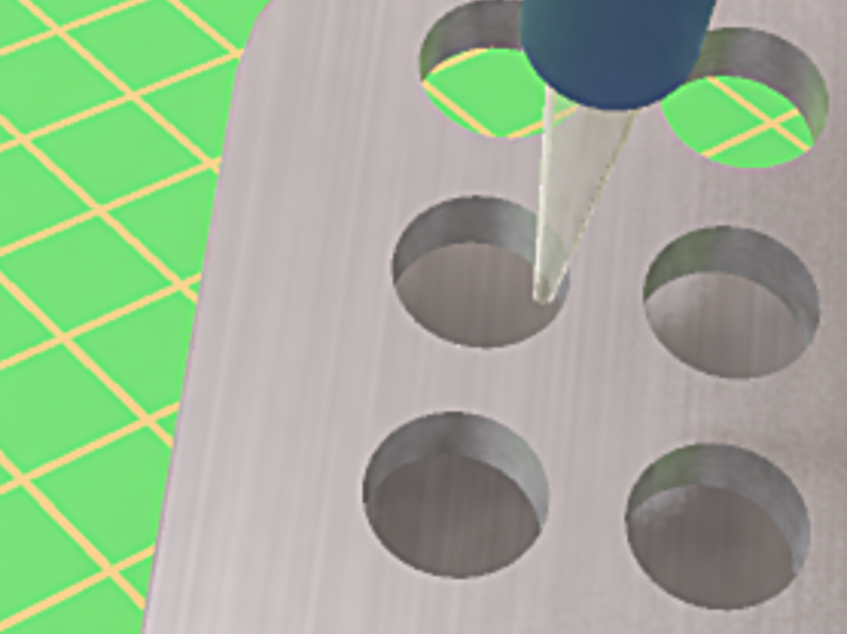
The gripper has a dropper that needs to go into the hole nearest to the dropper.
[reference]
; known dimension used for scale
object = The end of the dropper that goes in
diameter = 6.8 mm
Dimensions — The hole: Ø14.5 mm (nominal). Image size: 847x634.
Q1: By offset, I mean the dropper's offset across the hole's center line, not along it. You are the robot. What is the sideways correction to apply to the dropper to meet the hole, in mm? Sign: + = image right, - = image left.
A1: -4 mm
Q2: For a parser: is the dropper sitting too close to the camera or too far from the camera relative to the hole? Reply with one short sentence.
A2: It is too far from the camera.
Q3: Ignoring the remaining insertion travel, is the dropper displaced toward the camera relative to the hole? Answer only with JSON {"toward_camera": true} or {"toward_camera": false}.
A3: {"toward_camera": false}
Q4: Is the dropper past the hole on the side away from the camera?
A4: Yes
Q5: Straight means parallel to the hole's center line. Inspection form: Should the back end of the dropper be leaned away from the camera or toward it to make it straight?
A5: The back end should be leaned 8° away from the camera.
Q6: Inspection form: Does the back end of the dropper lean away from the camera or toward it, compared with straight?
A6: The back end leans 8° toward the camera.
